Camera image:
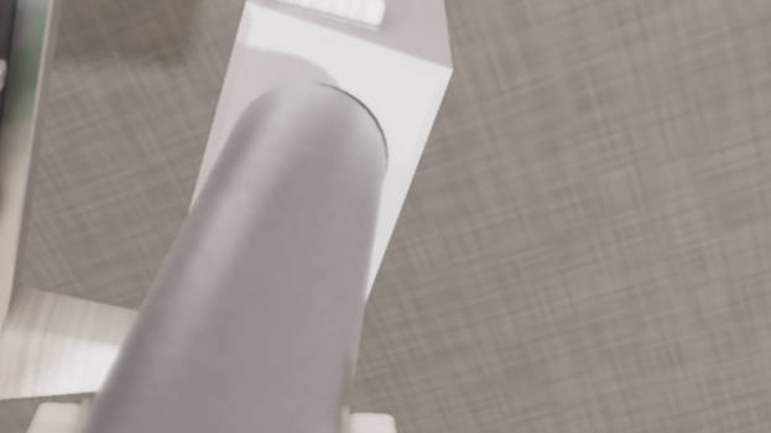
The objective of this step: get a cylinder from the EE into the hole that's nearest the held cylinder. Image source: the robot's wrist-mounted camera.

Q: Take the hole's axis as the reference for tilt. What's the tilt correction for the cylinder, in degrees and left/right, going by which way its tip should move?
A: 3° left
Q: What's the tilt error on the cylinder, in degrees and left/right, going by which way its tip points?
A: 3° right
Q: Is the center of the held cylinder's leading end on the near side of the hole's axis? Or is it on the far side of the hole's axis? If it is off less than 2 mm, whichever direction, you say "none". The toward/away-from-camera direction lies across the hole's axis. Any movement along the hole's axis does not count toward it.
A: Near side
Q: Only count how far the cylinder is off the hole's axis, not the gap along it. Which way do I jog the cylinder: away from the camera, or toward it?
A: away
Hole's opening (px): (312, 156)
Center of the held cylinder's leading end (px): (306, 159)
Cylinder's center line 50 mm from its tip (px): (258, 310)
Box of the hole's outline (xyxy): [237, 82, 388, 225]
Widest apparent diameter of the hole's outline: 152 px
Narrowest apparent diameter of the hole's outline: 141 px
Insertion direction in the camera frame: [0.04, -0.49, 0.87]
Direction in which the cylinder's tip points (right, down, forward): [0.09, -0.49, 0.87]
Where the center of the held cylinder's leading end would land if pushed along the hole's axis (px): (312, 132)
